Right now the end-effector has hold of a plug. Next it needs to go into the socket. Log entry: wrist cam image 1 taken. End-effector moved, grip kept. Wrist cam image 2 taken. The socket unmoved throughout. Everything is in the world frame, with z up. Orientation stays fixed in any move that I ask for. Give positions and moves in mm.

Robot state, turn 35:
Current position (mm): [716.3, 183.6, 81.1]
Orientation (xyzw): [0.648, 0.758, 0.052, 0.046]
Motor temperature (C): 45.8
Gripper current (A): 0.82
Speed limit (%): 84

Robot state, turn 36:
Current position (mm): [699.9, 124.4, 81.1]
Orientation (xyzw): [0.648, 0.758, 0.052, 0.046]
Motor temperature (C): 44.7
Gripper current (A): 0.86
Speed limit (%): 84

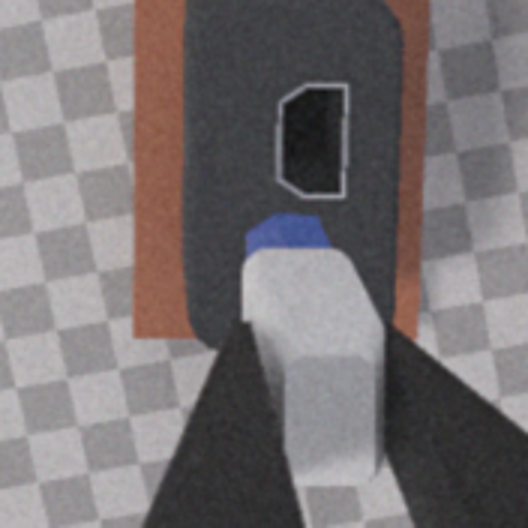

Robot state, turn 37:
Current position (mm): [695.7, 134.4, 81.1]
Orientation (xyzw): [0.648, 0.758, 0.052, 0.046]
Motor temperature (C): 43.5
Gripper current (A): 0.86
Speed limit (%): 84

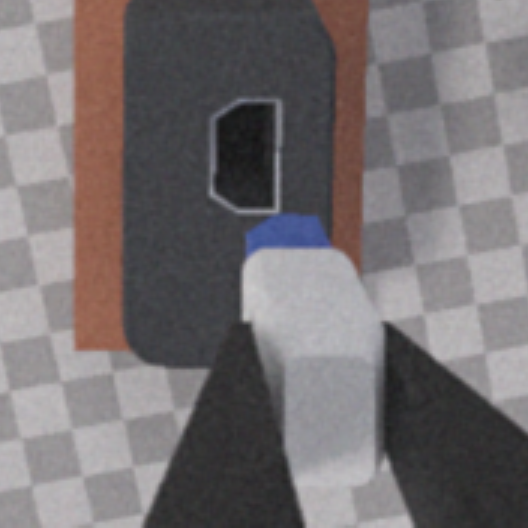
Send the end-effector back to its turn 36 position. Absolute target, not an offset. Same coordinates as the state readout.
[699.9, 124.4, 81.1]
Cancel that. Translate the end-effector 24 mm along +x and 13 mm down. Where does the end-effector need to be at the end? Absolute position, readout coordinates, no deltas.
[719.7, 134.4, 68.1]
